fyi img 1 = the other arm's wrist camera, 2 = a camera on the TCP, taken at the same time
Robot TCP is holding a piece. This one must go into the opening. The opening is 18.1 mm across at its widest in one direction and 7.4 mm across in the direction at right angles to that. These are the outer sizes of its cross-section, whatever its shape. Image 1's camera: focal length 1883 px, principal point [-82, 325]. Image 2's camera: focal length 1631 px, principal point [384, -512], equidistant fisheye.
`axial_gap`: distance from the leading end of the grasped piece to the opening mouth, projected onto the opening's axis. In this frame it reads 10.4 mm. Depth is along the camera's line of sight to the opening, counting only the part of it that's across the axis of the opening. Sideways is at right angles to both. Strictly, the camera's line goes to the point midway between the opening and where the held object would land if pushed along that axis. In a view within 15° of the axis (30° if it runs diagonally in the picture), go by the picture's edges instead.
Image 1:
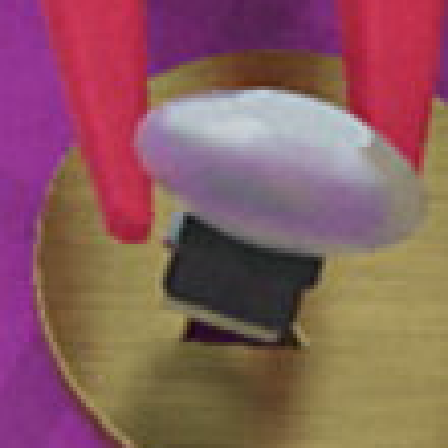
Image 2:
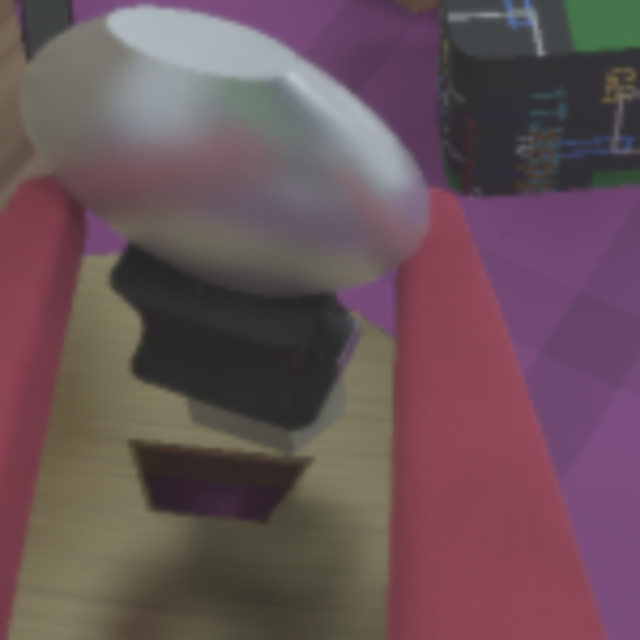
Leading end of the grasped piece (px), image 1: [222, 306]
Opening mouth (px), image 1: [242, 320]
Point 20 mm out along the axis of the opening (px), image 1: [264, 257]
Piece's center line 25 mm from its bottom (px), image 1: [256, 229]
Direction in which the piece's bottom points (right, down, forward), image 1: [-0.03, 0.39, 0.92]
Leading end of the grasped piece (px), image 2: [255, 416]
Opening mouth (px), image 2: [214, 483]
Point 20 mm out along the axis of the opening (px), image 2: [197, 390]
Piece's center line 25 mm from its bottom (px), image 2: [233, 269]
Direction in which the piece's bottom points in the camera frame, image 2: [0.03, 0.90, 0.43]
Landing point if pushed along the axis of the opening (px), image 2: [261, 462]
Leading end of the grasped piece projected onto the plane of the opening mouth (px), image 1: [212, 338]

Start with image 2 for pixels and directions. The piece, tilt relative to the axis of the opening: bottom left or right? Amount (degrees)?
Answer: 1° right

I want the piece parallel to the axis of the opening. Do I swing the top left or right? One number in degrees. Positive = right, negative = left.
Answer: 1

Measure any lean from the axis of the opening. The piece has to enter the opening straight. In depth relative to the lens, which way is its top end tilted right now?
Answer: Away from the lens

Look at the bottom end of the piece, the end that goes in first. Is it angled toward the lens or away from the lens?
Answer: toward

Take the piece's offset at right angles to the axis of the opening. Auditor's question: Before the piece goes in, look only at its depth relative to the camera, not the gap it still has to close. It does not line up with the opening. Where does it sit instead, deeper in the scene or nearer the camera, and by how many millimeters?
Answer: Deeper in the scene, 1.8 mm

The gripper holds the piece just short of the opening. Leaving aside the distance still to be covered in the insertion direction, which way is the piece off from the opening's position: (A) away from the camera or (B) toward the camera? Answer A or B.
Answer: A

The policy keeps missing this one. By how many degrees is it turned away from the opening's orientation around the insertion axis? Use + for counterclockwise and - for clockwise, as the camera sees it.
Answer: -16°

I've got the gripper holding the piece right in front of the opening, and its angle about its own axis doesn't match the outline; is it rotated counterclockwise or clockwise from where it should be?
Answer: It's rotated 16° clockwise from where it should be.
